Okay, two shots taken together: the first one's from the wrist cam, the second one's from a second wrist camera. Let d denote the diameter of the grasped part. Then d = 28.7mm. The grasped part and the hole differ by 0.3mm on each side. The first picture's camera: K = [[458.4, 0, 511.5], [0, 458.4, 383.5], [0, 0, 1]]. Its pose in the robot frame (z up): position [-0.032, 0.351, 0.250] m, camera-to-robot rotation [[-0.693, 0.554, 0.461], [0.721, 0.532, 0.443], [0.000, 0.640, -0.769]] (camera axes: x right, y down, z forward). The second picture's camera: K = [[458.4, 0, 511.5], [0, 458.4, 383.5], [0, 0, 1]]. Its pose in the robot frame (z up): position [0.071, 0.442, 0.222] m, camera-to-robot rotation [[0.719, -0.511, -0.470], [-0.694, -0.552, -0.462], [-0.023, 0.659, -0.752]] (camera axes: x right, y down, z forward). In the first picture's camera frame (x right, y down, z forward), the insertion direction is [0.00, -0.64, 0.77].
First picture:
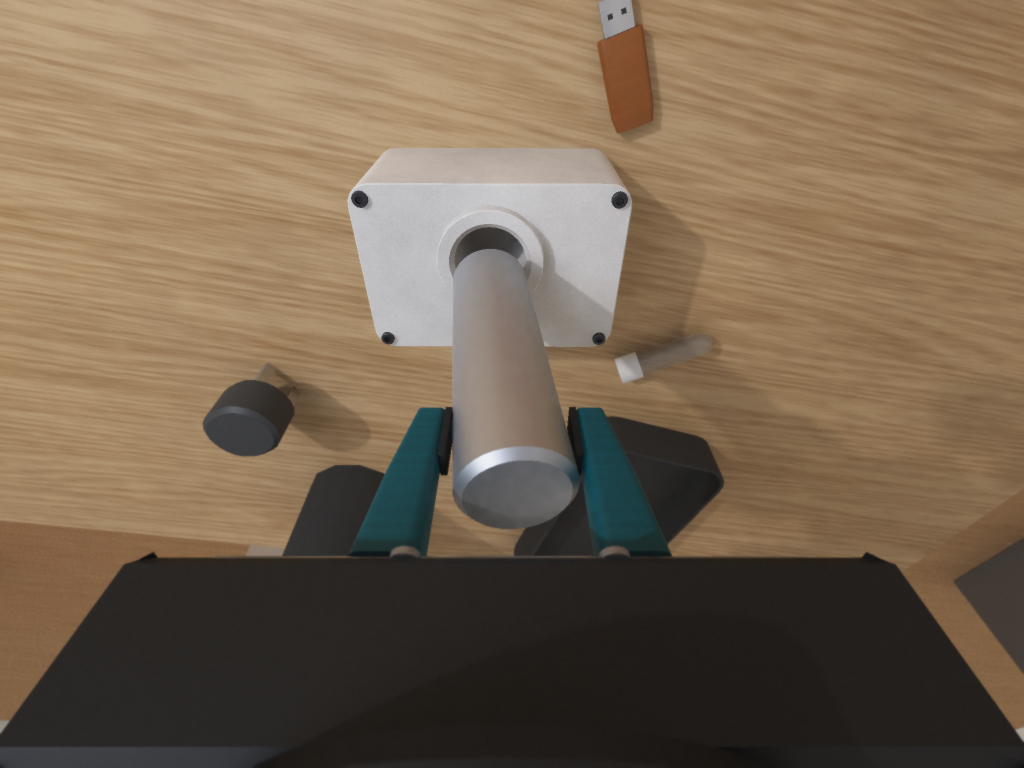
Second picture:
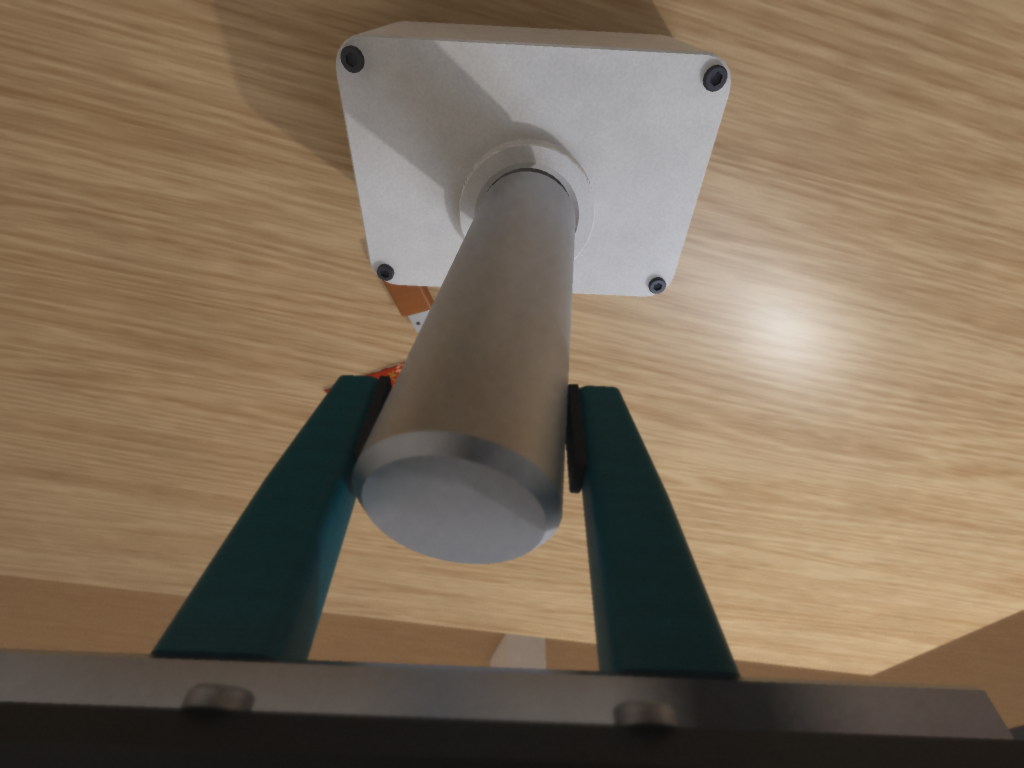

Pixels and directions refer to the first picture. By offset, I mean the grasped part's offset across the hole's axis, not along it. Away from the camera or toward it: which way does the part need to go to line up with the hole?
toward
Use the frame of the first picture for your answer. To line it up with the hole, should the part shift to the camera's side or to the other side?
the camera's side
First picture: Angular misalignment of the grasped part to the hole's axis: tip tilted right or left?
left
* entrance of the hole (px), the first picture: [490, 264]
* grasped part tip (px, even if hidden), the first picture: [489, 281]
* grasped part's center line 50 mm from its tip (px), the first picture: [499, 357]
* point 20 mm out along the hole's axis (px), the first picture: [488, 288]
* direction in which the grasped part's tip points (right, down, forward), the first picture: [-0.10, -0.64, 0.76]
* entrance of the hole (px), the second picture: [526, 218]
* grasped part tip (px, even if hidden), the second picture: [527, 220]
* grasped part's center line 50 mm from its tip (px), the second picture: [505, 308]
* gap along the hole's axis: 8.9 mm
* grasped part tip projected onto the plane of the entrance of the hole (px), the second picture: [527, 208]
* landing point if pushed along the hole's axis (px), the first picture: [490, 271]
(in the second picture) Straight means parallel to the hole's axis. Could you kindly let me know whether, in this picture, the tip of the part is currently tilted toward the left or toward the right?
The tip is tilted toward the right.
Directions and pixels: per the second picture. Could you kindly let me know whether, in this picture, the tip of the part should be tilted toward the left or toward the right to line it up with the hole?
The tip should be tilted toward the left.
